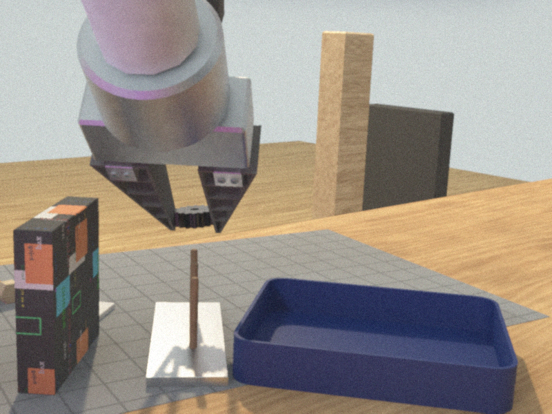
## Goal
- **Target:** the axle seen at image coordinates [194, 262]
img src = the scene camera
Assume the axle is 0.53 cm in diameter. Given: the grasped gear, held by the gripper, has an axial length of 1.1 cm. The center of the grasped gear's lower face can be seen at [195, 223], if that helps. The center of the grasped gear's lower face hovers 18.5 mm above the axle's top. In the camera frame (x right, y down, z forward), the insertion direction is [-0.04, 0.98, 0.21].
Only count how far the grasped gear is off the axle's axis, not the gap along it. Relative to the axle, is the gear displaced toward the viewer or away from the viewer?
Away from the viewer
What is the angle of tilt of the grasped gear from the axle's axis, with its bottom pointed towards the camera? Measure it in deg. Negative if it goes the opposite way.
1
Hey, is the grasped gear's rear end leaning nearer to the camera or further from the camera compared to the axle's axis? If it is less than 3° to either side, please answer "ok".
ok
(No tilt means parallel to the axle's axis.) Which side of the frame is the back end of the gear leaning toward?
Left
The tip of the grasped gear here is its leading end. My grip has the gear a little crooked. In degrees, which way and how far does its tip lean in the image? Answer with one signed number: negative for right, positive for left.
-5°
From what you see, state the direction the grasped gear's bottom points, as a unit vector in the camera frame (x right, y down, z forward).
[0.04, 0.98, 0.20]
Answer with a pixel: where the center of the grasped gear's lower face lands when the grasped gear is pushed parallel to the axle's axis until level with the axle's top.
[195, 247]
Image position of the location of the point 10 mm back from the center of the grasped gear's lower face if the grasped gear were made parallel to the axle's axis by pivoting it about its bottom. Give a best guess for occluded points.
[195, 210]
